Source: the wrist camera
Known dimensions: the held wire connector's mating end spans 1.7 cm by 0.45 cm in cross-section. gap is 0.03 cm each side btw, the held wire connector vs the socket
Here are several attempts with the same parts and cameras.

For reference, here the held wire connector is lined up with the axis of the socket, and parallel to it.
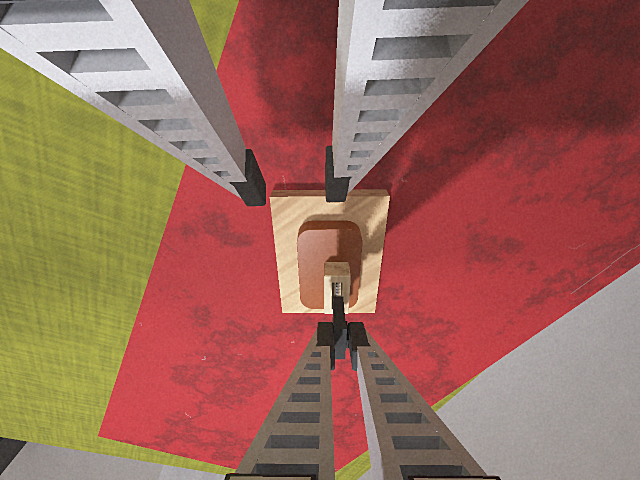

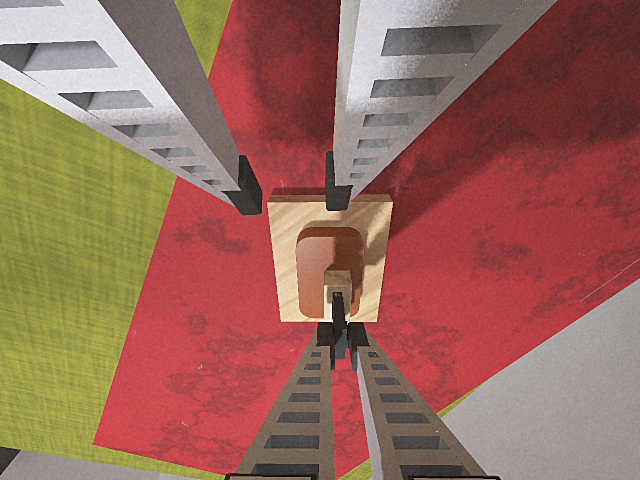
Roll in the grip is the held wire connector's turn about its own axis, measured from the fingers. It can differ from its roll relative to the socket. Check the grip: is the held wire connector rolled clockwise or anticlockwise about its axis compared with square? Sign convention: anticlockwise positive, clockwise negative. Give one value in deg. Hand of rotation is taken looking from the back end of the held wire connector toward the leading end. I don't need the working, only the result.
0
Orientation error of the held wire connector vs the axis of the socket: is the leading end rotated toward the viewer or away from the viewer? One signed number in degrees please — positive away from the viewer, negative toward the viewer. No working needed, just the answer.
0
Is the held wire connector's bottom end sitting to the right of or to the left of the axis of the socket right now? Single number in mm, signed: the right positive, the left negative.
0.0
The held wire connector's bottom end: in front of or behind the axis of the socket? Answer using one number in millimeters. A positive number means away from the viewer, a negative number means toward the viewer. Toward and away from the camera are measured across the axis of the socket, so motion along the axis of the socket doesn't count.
0.0
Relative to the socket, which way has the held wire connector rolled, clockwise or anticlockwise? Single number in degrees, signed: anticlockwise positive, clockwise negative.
0

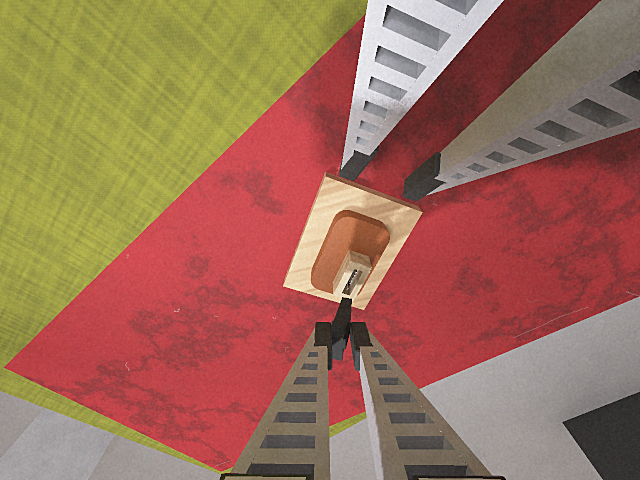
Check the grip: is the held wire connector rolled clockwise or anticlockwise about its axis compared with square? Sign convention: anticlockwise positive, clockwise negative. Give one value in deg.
-1
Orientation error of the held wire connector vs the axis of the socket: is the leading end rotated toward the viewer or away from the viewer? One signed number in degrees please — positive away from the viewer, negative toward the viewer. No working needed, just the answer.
6
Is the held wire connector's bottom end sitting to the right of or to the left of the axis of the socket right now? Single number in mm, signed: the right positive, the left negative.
-4.5
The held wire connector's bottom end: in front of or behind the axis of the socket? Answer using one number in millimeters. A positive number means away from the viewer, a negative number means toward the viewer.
-2.0
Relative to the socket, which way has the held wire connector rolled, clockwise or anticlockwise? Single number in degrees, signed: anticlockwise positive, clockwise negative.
21

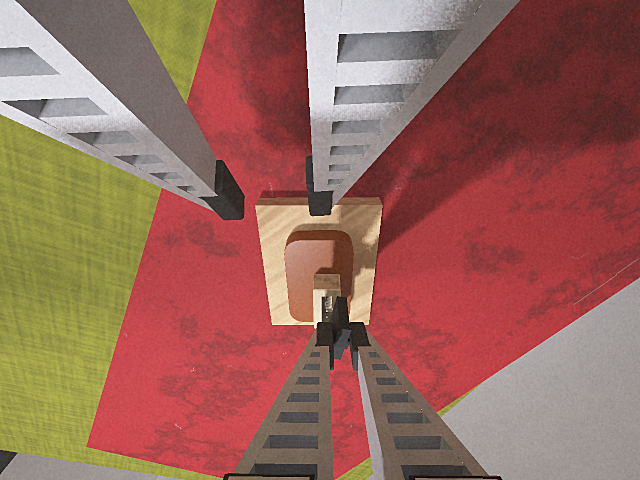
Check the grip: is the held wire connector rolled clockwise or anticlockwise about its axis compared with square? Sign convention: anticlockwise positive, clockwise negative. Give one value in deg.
-12
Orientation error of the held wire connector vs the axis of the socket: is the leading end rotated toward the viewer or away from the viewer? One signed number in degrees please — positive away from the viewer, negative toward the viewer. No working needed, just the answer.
0
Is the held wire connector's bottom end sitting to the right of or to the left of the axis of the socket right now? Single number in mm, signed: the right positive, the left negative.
5.0
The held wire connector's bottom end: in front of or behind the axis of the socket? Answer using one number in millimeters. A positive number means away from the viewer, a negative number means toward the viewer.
-0.4
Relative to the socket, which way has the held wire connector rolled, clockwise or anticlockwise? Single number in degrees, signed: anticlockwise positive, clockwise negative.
-12

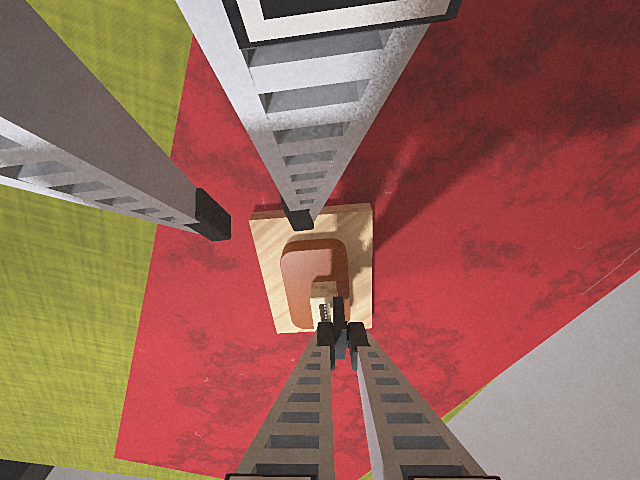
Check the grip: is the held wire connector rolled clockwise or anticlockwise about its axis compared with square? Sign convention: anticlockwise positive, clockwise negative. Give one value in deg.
1
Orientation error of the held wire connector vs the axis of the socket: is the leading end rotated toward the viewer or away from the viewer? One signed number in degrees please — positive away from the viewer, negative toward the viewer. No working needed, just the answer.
0
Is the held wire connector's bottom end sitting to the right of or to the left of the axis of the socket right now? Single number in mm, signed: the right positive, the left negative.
5.8
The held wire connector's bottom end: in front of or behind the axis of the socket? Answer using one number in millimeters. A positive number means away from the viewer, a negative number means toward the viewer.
-5.0
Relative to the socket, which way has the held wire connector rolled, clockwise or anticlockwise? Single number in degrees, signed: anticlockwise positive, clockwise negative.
-4

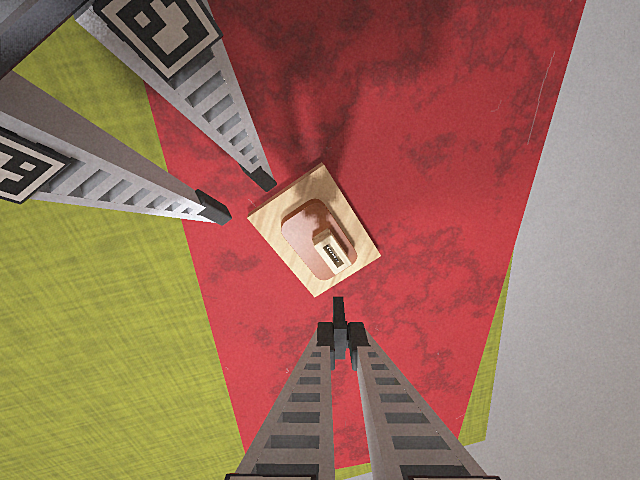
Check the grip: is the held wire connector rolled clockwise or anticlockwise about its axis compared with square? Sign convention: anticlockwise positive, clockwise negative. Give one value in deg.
0
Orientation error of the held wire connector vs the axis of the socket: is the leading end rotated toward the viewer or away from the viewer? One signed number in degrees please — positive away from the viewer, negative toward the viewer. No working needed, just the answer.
-3
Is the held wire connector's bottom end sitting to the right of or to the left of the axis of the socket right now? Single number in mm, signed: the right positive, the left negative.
-7.5
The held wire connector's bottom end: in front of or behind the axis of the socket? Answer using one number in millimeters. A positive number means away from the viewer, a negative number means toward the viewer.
2.3
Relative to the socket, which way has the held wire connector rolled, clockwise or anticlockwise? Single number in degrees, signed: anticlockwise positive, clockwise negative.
-32

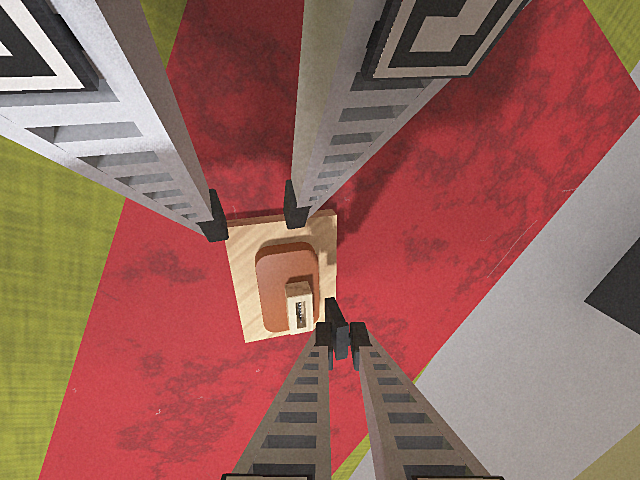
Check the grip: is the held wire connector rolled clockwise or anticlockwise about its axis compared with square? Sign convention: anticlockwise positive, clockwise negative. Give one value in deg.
0
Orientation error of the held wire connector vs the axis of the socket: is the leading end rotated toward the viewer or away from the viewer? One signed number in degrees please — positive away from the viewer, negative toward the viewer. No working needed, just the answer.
0
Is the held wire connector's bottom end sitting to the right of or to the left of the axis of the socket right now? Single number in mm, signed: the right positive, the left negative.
13.4
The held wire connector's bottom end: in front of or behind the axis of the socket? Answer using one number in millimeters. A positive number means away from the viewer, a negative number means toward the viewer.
-7.5
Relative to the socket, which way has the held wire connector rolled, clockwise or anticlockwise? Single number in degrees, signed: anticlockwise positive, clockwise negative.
0

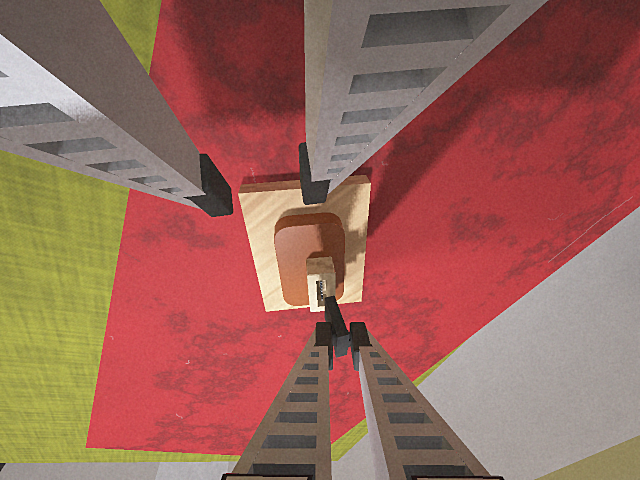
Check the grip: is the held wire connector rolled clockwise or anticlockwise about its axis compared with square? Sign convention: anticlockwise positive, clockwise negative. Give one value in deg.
0
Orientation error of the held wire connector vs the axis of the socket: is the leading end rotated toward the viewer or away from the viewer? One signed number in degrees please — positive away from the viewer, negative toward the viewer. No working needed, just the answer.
-8
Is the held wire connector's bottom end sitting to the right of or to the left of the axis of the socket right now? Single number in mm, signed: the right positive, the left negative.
2.2
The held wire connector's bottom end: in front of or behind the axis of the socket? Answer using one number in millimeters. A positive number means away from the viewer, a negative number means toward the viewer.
3.4
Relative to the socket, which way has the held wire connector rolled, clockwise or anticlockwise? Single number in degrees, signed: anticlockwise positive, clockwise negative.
0
